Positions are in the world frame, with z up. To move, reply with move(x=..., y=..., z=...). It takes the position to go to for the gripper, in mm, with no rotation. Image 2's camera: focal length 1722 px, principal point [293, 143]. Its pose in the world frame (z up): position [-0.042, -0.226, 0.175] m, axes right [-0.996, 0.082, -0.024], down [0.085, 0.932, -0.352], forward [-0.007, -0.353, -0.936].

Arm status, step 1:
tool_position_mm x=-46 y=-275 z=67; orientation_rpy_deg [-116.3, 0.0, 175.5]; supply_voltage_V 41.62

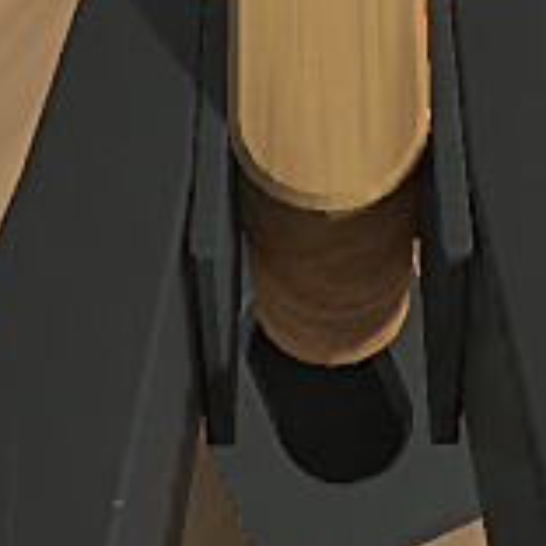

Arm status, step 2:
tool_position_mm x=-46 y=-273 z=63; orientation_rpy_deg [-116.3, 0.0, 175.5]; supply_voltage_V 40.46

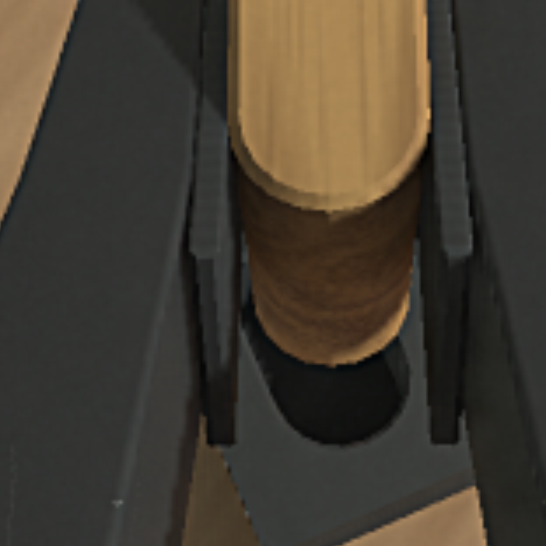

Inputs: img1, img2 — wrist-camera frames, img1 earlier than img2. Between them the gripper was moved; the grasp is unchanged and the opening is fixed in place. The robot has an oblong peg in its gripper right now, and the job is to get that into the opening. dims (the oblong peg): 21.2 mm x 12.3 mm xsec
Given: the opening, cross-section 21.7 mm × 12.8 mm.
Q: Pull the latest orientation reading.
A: [-116.3, 0.0, 175.5]

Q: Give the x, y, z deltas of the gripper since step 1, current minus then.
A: x=0 y=2 z=-4

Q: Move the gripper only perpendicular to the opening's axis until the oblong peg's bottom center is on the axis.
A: move(x=-45, y=-272, z=63)
